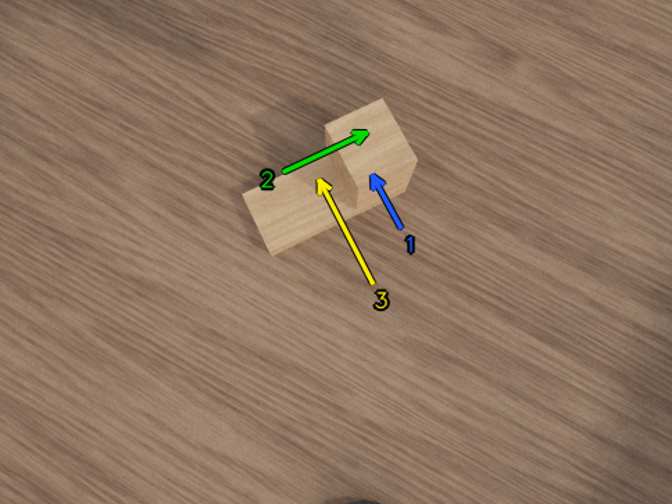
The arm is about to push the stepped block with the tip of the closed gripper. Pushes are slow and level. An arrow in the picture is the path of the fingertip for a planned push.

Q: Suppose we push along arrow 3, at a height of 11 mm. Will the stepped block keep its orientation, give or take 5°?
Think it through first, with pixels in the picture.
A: The push goes from (372, 283) to (319, 180).
In the picture, it goes mostly up.
The center of mass is at (348, 173). Projected to the push's height, it's at (348, 180).
The push's line passes left of the center of mass.
Pushing up, left of the center of mass, turns it clockwise.
Answer: No
